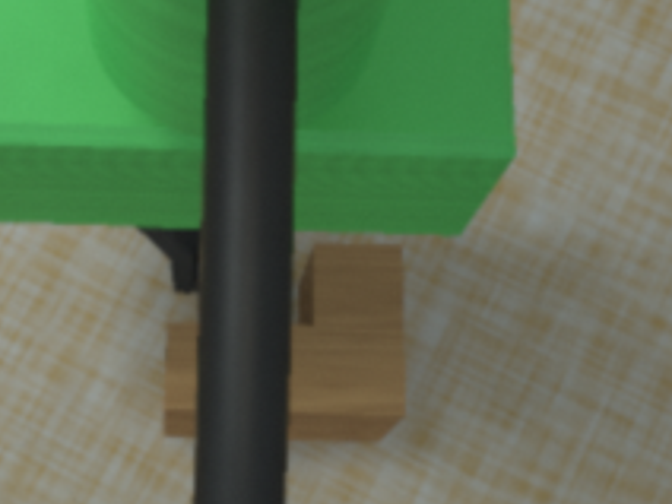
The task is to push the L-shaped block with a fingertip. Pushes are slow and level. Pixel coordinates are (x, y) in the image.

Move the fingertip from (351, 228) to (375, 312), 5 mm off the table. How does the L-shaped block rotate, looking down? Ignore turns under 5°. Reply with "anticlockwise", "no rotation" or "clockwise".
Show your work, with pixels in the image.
In the image, it goes mostly down.
The center of mass is at (297, 363). Projected to the push's height, it's at (292, 374).
The push's line passes right of the center of mass.
Pushing down, right of the center of mass, turns it clockwise.
Answer: clockwise
